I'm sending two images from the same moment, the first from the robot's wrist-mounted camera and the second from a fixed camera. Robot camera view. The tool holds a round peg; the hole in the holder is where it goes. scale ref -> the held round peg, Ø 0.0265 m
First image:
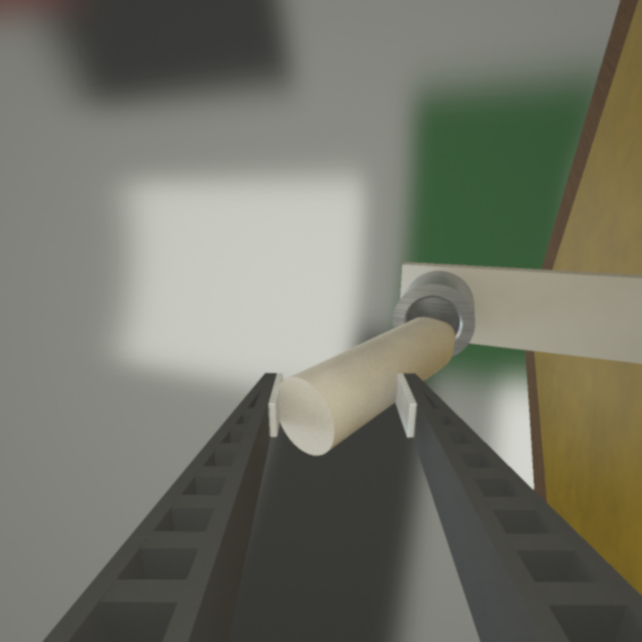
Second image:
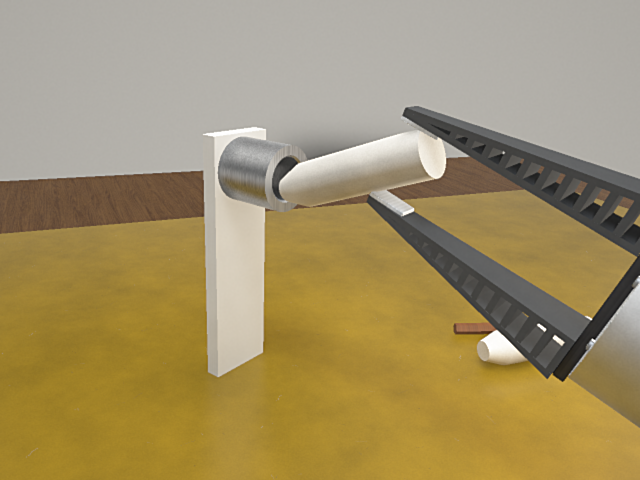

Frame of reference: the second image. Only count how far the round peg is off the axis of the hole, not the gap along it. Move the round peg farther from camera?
Yes
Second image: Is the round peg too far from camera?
No
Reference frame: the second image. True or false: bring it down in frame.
False
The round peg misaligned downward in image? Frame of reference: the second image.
Yes
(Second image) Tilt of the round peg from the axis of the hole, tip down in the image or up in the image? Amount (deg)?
down, 20.4 degrees
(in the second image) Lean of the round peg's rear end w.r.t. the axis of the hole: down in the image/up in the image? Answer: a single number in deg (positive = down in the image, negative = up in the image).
-20.4
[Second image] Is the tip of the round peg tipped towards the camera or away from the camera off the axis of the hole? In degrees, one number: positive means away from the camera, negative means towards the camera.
7.1
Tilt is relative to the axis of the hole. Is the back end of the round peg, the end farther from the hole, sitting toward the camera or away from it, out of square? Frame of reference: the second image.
Toward the camera
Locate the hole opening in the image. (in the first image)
x=432, y=323
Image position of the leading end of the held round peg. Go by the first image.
x=441, y=335
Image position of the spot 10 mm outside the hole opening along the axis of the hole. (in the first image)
x=430, y=328
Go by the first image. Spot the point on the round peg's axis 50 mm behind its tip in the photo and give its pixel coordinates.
x=388, y=366
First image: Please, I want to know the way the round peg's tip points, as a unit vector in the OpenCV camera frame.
[0.67, -0.22, 0.71]
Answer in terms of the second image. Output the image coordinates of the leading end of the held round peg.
x=287, y=189
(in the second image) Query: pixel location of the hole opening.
x=287, y=179
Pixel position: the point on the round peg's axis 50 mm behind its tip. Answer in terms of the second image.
x=352, y=172
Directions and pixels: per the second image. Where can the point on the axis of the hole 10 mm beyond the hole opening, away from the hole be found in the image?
x=300, y=181
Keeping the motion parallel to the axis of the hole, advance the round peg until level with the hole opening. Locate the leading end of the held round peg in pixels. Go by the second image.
x=282, y=188
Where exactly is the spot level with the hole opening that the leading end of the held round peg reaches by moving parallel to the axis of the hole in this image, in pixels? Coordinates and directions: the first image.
x=441, y=332
